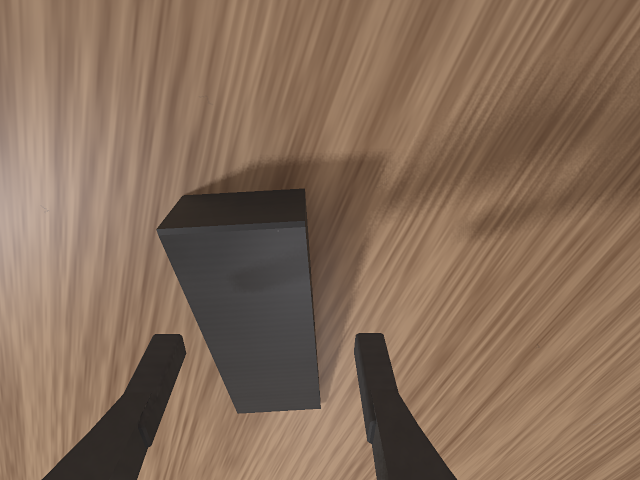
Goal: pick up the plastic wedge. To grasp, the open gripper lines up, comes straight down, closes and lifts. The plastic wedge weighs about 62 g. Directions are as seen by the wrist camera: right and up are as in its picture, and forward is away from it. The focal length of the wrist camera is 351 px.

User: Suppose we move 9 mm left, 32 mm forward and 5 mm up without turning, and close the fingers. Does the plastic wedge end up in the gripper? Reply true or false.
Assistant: true
